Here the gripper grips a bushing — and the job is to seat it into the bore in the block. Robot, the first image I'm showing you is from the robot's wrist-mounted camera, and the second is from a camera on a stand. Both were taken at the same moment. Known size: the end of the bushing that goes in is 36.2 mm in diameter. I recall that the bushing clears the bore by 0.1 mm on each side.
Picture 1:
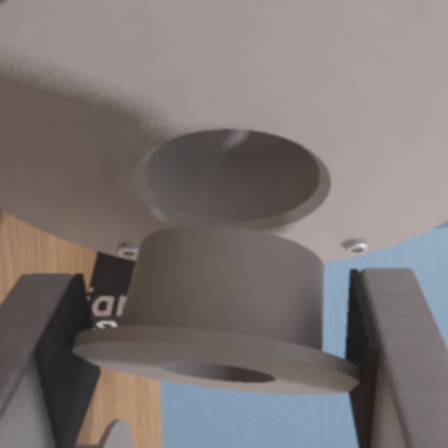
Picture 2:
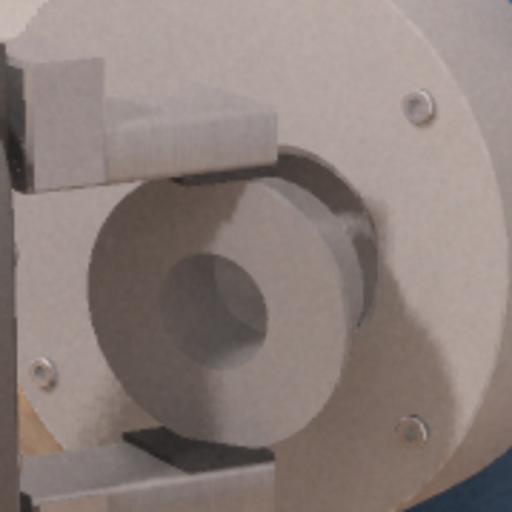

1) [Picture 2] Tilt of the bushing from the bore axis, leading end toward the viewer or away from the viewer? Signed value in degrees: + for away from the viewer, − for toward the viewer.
1
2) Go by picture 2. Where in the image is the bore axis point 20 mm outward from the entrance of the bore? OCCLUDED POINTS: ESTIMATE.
(219, 280)
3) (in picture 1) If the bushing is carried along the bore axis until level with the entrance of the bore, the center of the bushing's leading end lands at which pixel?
(234, 201)
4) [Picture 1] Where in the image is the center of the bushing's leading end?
(231, 261)
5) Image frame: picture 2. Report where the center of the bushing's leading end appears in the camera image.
(267, 276)
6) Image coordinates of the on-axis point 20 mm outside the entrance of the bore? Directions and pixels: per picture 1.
(229, 286)
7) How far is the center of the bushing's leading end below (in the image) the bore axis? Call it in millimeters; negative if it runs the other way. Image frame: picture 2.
2
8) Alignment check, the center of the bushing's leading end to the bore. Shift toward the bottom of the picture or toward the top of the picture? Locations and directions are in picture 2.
up
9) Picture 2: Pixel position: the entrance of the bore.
(281, 258)
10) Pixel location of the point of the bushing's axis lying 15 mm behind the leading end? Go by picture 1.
(220, 346)
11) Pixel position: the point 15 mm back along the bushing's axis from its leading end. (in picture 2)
(225, 304)
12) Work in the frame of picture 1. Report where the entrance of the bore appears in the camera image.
(233, 188)
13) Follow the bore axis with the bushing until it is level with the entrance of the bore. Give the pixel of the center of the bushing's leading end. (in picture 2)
(308, 262)
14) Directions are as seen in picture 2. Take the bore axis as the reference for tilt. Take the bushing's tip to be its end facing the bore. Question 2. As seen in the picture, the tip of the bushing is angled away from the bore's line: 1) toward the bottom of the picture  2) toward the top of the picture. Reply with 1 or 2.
2
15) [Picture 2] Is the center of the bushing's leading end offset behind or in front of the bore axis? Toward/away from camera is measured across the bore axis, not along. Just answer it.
in front
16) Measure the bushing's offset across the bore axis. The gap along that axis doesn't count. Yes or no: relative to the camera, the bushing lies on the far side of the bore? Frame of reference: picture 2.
No
